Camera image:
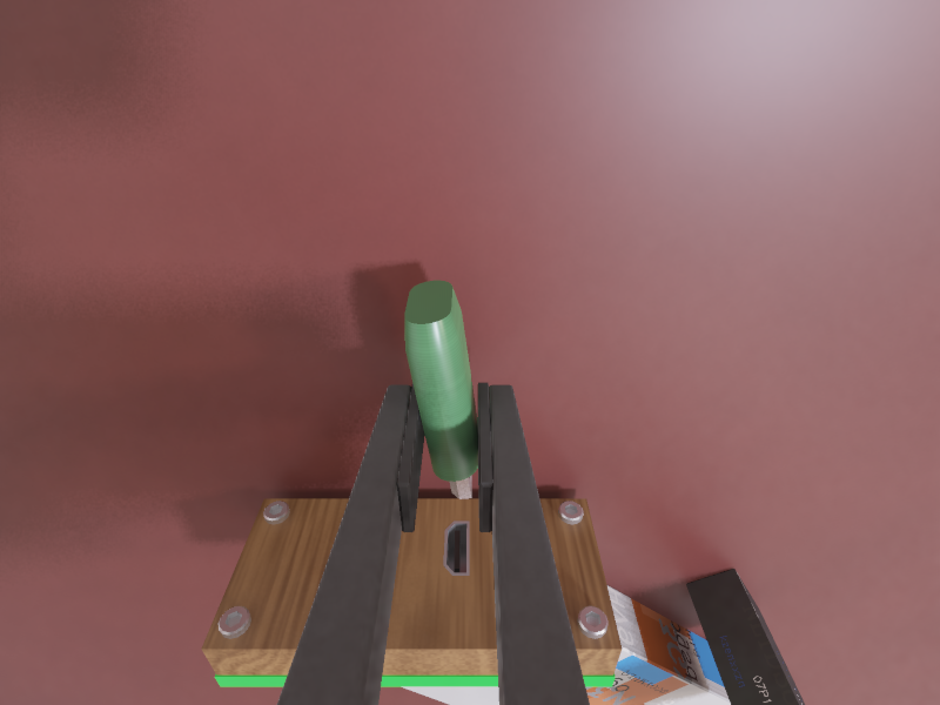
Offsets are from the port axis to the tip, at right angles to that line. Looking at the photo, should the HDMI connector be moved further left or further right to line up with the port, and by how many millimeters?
Further left, 1.6 mm

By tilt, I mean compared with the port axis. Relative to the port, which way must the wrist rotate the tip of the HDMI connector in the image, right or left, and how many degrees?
Left, 7 degrees

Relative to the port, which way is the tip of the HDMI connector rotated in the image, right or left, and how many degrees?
Right, 7 degrees

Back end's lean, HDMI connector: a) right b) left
b

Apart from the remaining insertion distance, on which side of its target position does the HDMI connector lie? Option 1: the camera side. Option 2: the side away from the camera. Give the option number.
2

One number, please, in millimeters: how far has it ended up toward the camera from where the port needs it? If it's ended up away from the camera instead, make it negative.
-0.8 mm
